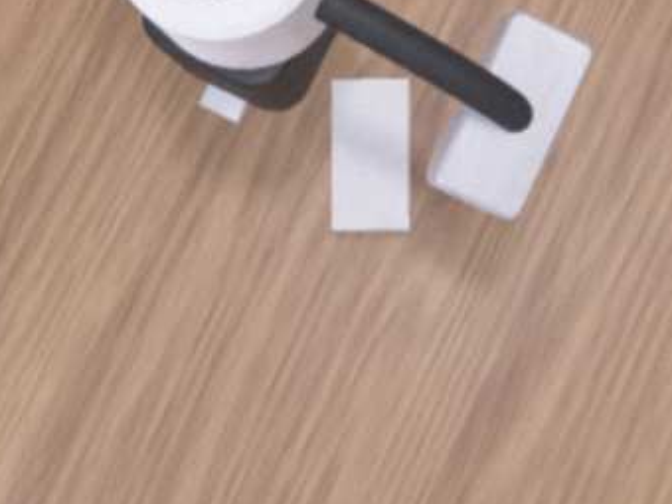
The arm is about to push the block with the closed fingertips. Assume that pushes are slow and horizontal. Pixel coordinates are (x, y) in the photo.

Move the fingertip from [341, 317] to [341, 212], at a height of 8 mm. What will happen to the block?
It slides, and turns clockwise by about 10° (seen from above).
